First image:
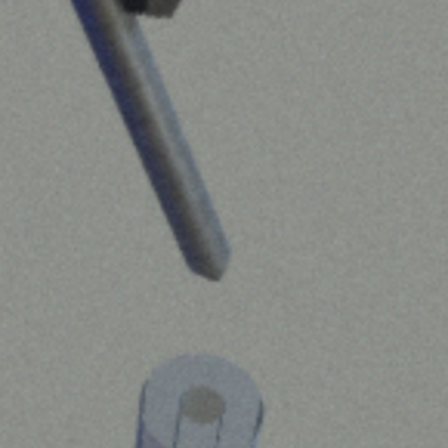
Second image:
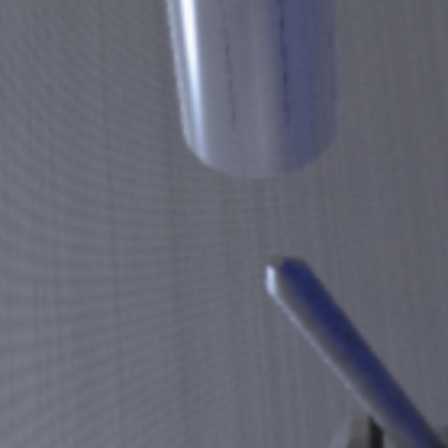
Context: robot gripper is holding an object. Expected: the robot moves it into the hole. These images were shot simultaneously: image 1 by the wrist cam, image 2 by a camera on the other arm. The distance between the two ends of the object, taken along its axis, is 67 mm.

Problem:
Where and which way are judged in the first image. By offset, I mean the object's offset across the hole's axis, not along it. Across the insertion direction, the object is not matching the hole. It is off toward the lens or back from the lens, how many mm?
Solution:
Back from the lens, 0.9 mm.

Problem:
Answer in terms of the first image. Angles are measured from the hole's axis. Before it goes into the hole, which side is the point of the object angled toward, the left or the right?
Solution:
It's angled toward the right.

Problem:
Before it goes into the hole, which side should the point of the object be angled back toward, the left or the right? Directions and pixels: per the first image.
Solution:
It should be angled back toward the left.
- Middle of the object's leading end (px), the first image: (216, 275)
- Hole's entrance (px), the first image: (201, 404)
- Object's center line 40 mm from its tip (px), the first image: (118, 42)
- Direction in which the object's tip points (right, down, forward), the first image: [0.30, 0.77, 0.57]
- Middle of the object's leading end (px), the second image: (276, 262)
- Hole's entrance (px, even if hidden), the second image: (260, 120)
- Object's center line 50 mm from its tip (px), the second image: (409, 431)
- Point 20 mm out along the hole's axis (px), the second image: (269, 231)
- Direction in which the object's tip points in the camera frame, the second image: [-0.39, -0.65, -0.65]
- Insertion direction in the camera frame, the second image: [-0.03, -0.76, -0.65]
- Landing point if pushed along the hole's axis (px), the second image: (265, 114)
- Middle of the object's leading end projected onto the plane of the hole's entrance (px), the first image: (197, 398)

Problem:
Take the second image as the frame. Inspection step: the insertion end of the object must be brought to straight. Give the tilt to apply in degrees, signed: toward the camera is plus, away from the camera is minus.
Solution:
-3°

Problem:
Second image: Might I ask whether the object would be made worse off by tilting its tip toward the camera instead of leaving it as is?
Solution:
Yes
